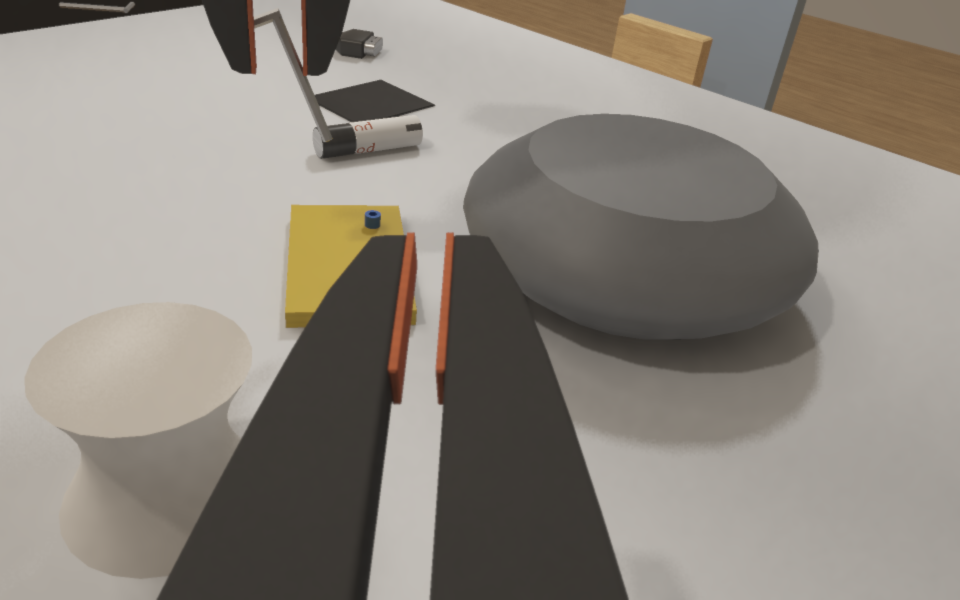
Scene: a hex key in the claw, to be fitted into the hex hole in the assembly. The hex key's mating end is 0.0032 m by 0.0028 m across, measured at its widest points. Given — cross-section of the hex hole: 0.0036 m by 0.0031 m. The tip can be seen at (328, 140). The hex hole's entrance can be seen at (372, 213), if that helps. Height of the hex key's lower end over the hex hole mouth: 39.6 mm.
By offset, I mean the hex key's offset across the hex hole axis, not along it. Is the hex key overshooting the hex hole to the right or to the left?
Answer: left
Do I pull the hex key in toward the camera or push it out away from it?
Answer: Push it out away from the camera, 23.9 mm.
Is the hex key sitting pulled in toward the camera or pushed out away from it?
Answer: Pulled in toward the camera, 23.9 mm.
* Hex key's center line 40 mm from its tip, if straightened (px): (326, 14)
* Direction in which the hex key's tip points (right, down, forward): [0.32, 0.86, 0.39]
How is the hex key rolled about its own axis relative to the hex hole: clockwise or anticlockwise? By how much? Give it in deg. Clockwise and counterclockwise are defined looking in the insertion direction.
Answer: Unclear from this view: probably between 24° clockwise and 23° anticlockwise. A closer look or another angle would help.
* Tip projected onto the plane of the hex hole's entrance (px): (329, 245)
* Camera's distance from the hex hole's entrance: 30.4 cm
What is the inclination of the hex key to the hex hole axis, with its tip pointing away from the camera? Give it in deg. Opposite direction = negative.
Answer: -14
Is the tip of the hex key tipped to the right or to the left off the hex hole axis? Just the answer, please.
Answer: Right
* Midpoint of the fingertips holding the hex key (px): (280, 71)
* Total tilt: 26°
